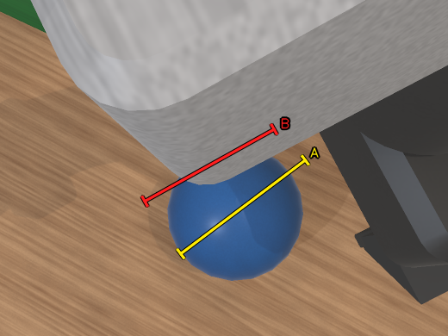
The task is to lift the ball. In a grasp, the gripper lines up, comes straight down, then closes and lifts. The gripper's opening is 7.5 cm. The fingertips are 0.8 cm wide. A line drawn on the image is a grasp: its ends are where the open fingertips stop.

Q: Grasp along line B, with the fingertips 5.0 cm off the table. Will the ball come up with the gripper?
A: No.
